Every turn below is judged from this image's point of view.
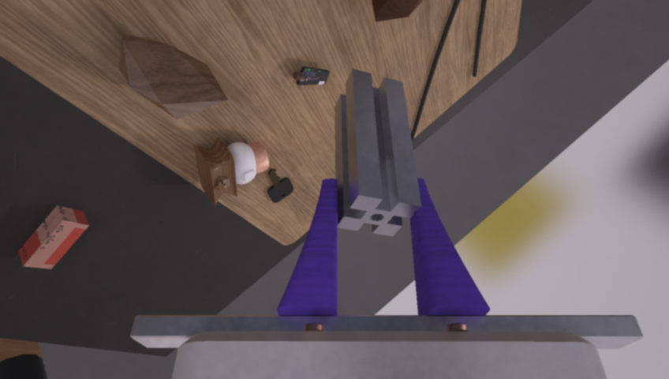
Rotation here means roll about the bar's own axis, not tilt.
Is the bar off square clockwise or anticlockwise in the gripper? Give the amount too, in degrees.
20° clockwise
